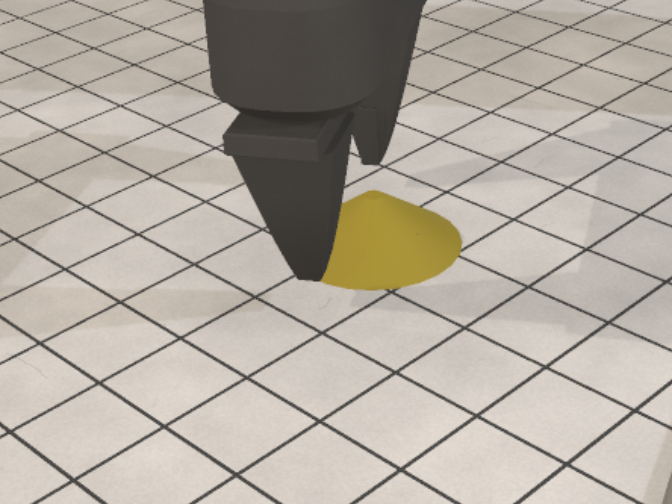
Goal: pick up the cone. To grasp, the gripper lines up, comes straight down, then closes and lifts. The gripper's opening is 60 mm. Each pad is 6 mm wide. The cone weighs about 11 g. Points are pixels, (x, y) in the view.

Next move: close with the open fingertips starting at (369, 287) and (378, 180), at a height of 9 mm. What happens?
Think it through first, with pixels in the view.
Way in: clear.
The fingers overlap it by 7 mm from their tips.
They meet a corner or a slope.
That's too steep for friction to hold.
Answer: It slips out of the fingers as they lift.
